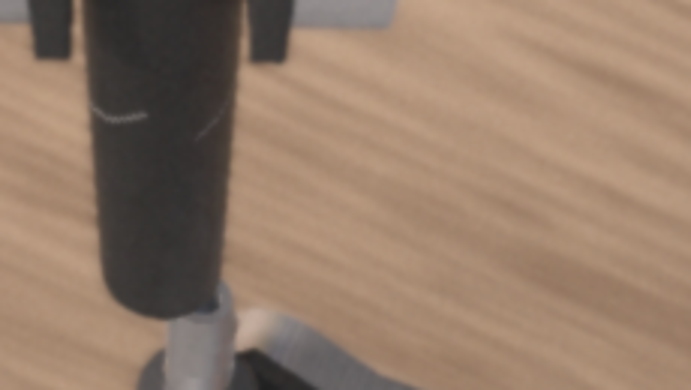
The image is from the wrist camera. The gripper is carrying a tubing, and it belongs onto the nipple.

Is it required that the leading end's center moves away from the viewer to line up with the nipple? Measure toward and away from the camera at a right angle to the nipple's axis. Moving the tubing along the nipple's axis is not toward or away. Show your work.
Leading end at (161, 266), nipple at (203, 298)
Gap along the axis ≈ 6.0 mm
Pushed straight on, it lands at (161, 306)
Its miss has a component of 9.9 px toward the viewer
Scale that way ≈ 12.77 px/mm
Offset = 9.9 / 12.77 = 0.8 mm
So: Yes
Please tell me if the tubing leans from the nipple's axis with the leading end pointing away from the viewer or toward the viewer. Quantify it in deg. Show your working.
If it were straight, the tubing would be seen about 28° from end-on
It's seen about 25° from end-on
Its back end leans 28 - 25 = 3° toward the viewer, so its leading end points away from the viewer
So: 3° away
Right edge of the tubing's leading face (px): (222, 268)
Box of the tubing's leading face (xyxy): [100, 211, 222, 322]
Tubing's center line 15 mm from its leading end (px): (161, 156)
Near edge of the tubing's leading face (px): (159, 322)
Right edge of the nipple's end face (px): (232, 299)
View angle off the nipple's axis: 27°
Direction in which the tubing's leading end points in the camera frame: [-0.01, 0.35, 0.94]
